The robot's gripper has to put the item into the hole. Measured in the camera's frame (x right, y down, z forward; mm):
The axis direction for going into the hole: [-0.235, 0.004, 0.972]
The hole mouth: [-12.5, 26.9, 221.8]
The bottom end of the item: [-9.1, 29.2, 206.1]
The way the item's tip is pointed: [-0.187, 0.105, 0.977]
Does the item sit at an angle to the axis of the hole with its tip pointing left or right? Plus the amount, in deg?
2.7 deg right
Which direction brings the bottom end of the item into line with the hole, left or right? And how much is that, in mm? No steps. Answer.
0.5 mm right
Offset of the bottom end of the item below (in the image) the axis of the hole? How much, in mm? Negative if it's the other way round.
2.3
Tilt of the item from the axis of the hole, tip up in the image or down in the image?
Down
